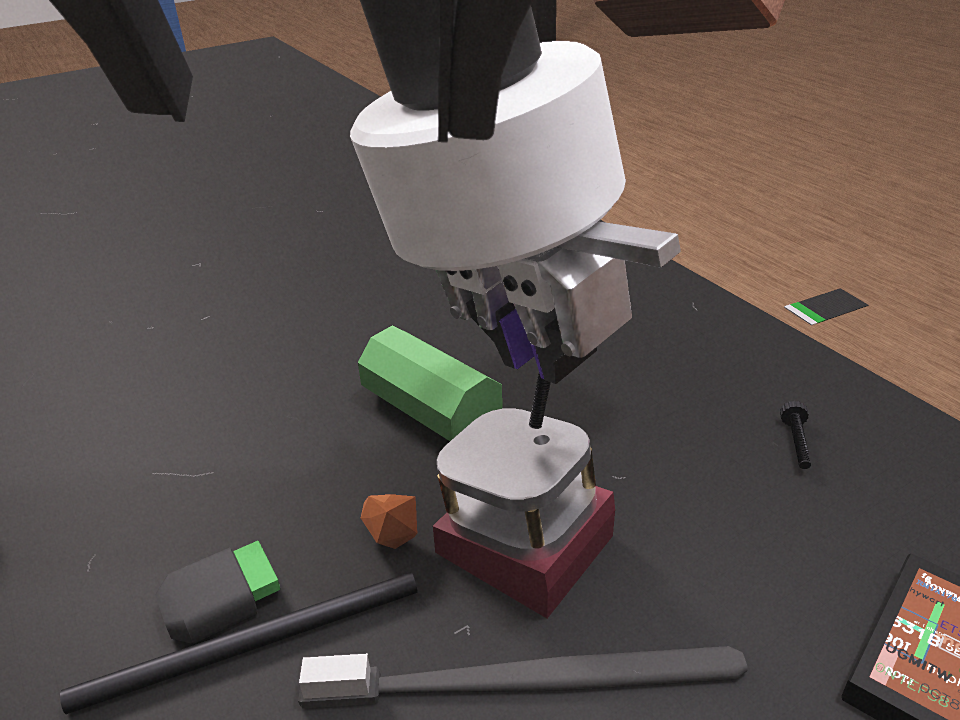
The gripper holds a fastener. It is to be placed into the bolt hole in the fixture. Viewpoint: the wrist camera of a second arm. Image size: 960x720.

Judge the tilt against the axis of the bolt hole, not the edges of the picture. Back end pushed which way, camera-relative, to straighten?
Toward the camera.
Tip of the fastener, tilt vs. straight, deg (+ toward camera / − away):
6°
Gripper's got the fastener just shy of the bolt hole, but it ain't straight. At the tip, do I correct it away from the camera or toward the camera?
Away
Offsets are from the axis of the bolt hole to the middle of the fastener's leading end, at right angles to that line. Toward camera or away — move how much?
1 mm away from the camera.
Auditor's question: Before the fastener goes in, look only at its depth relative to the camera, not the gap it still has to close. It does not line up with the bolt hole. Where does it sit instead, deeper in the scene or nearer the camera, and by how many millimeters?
Nearer the camera, 1 mm
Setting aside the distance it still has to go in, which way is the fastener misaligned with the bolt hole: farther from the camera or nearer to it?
Nearer
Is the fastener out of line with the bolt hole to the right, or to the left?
left
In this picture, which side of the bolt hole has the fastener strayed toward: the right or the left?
It has strayed toward the left.
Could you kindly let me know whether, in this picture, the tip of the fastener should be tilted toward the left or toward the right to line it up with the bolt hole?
The tip should be tilted toward the right.
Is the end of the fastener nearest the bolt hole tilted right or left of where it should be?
left
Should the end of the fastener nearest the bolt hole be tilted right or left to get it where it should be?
right
